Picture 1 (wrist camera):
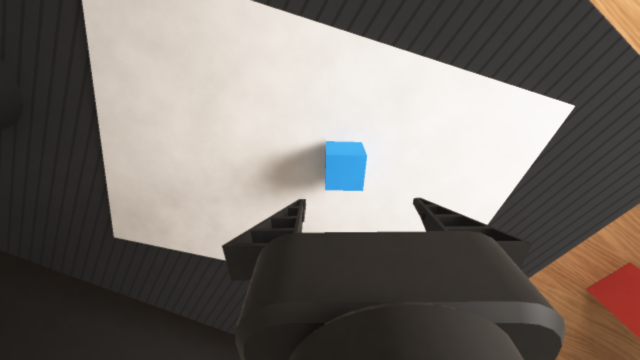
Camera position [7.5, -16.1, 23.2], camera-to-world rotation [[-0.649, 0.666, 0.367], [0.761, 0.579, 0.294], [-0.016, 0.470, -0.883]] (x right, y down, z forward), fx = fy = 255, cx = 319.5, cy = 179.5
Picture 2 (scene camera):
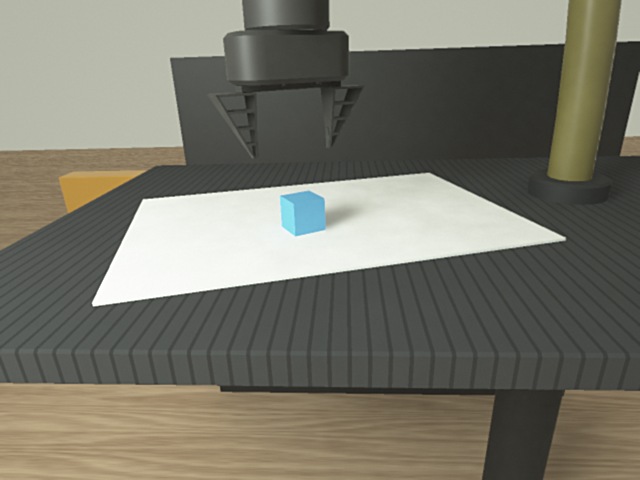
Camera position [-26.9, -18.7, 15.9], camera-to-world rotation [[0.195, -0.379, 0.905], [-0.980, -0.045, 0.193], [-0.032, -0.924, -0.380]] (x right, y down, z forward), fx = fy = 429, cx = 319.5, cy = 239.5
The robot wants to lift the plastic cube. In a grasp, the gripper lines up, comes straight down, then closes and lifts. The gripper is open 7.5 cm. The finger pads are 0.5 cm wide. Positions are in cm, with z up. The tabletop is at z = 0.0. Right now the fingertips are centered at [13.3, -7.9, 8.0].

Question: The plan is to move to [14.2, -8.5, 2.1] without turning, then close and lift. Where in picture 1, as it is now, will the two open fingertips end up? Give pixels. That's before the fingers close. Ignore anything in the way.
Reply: [299, 169] and [381, 167]

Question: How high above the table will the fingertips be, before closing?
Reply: 2.1 cm

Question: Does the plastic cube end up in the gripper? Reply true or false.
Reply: true

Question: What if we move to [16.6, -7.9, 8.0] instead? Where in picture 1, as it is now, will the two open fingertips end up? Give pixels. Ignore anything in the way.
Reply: [278, 229] and [378, 228]

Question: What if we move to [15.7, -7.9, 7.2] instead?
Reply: [287, 215] and [385, 214]
